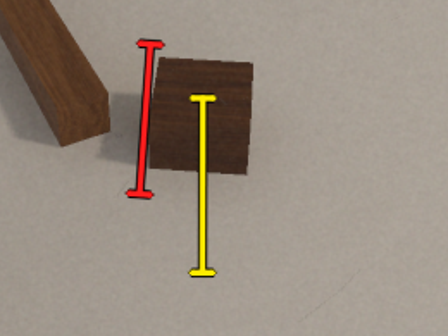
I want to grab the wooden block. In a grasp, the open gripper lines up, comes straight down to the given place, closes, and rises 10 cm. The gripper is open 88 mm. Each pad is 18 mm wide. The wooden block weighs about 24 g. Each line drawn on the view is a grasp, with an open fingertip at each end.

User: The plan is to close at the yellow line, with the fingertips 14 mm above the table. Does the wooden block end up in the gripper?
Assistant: No.
